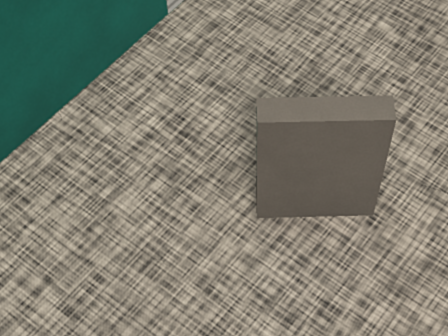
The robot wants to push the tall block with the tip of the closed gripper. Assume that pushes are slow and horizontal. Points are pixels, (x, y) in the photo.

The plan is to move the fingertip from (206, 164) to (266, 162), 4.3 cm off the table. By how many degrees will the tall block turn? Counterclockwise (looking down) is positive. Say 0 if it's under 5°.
0
